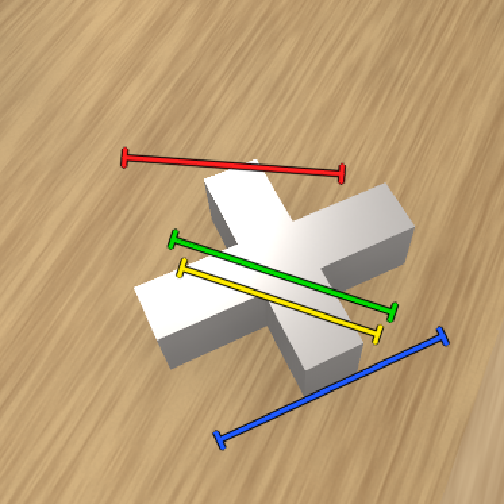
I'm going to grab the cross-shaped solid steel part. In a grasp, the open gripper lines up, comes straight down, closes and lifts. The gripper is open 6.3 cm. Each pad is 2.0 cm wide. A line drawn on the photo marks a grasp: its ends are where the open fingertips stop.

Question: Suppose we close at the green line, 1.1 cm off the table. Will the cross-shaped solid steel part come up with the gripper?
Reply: Yes
